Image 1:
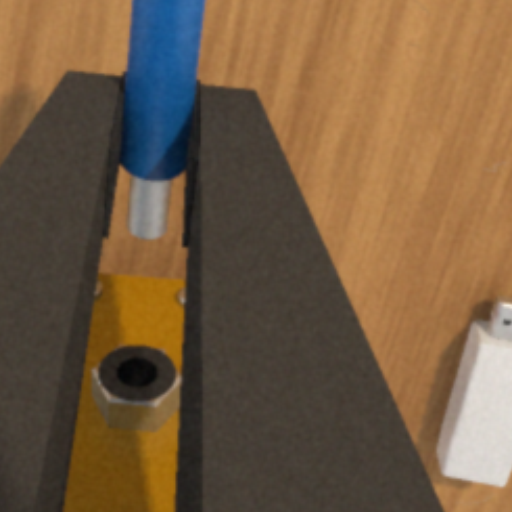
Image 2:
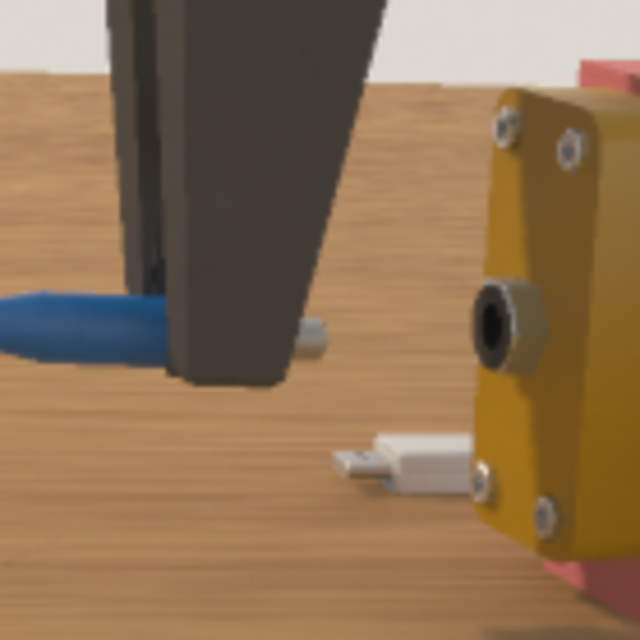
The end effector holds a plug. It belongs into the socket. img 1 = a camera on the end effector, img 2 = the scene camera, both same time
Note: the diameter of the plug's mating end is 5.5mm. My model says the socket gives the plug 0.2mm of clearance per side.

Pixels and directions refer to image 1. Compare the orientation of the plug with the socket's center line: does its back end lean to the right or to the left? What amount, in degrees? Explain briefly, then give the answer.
Tip at (146, 230)
30 mm back along its center line: (165, 28)
If it were straight, that would be at (146, 21)
The difference has a component of 19.7 px to the right
At about 8.25 px/mm, that's 19.7 / 8.25 = 2.4 mm
Its back end leans asin(2.4 / 30) = 5° that way, so its tip points to the left
So: 5° right
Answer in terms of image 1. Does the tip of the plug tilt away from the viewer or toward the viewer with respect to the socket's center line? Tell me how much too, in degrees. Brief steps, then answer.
Tip at (146, 230)
30 mm back along its center line: (165, 28)
If it were straight, that would be at (146, 21)
The difference has a component of 6.0 px toward the viewer
At about 3.23 px/mm, that's 6.0 / 3.23 = 1.9 mm
Its back end leans asin(1.9 / 30) = 4° that way, so its tip points away from the viewer
So: 4° away
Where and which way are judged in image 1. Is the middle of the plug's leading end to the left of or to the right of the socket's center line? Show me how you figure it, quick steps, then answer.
Tip at (146, 230), socket at (137, 372)
Gap along the axis ≈ 22.4 mm
Pushed straight in, it lands at (146, 365)
Its miss has a component of 9.4 px to the right
Scale that way ≈ 7.12 px/mm
Offset = 9.4 / 7.12 = 1.3 mm
So: Right
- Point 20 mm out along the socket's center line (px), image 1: (136, 251)
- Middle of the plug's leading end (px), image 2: (323, 340)
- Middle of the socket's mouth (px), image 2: (491, 326)
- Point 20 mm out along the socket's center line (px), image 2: (345, 330)
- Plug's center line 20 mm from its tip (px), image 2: (167, 333)
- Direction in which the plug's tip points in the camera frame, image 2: [0.95, 0.06, 0.31]
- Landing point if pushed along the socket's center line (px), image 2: (486, 336)
